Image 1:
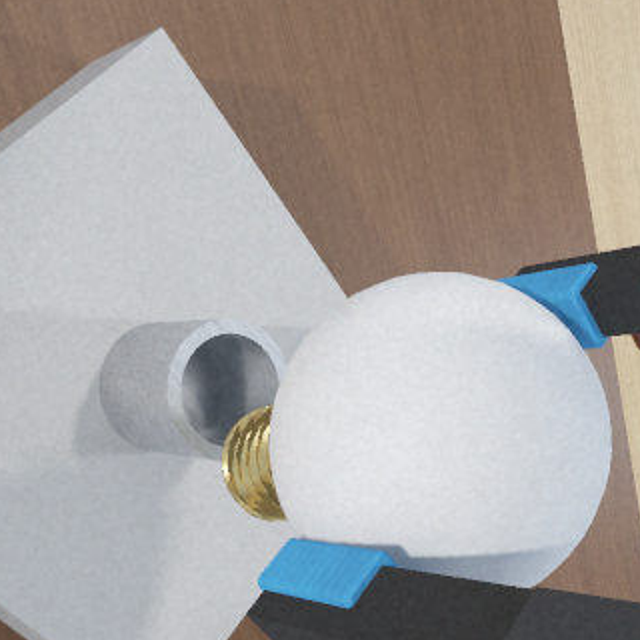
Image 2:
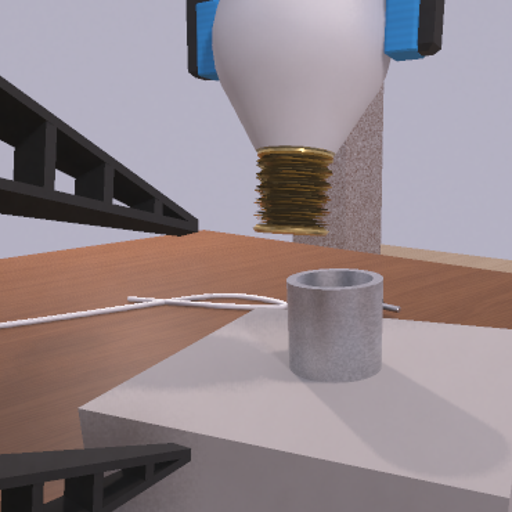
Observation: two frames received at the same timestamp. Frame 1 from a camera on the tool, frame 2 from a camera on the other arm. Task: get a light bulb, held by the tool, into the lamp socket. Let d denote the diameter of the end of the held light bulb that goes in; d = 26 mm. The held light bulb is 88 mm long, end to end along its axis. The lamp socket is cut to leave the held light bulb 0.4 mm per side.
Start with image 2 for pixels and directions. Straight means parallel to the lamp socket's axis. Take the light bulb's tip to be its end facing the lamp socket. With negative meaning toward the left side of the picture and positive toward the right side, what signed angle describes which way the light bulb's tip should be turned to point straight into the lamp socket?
+5°
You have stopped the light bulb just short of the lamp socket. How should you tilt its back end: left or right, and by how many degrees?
Left, 5°
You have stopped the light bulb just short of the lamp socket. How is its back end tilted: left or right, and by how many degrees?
Right, 5°
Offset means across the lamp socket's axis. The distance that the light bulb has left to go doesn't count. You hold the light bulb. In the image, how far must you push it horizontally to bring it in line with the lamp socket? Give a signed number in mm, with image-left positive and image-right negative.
-15 mm
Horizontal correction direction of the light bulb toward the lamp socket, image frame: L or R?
R
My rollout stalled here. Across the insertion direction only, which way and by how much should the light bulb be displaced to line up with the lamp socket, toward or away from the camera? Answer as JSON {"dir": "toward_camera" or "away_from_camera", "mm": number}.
{"dir": "away_from_camera", "mm": 6}
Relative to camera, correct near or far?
Far
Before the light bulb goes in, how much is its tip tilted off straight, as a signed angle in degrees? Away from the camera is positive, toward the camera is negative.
-10°
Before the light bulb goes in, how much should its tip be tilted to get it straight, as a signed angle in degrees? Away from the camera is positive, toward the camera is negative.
+10°
